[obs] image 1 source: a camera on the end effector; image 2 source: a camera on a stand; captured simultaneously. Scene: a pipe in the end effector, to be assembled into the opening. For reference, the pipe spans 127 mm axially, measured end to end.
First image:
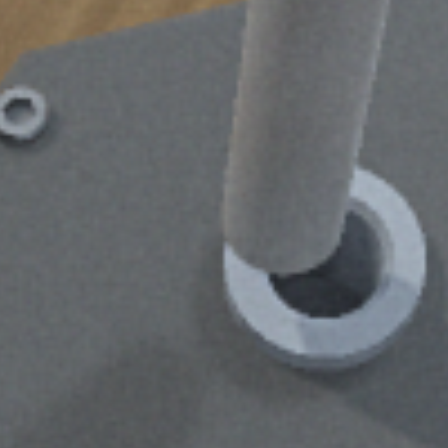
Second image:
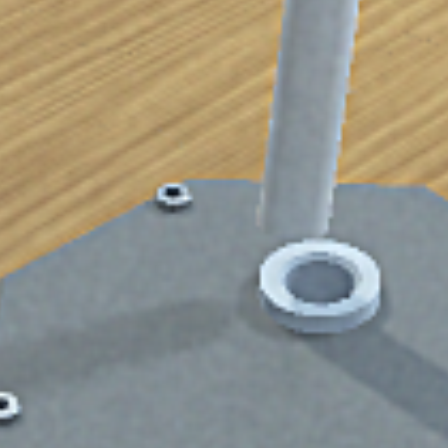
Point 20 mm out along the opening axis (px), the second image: (322, 190)
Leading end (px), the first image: (282, 219)

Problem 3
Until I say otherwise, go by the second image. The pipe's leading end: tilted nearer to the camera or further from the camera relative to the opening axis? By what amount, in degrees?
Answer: Nearer, 7°

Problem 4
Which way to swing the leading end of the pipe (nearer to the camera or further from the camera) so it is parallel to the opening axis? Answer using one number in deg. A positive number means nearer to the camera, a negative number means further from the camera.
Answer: -7
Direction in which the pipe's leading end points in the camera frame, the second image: [-0.11, 0.86, 0.50]
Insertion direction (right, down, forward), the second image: [-0.01, 0.79, 0.61]
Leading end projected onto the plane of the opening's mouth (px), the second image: (291, 274)
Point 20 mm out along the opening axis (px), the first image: (336, 181)
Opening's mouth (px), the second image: (319, 277)

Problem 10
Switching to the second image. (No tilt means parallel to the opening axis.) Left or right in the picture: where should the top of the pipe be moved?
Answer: Left

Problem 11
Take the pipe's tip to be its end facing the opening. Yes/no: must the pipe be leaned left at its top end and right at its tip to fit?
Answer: yes
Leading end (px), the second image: (292, 223)
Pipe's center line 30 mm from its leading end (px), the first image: (310, 49)

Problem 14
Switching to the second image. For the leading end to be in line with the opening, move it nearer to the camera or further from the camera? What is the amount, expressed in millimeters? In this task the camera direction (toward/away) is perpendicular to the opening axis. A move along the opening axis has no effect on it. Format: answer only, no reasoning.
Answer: Nearer, 0.8 mm

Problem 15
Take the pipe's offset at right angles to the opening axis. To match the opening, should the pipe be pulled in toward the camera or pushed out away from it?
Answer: Pulled in
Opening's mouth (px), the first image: (325, 256)
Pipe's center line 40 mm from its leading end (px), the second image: (318, 26)
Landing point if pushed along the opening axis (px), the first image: (278, 262)
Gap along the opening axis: 11.7 mm

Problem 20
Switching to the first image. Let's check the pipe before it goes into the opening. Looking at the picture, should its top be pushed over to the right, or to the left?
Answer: Left
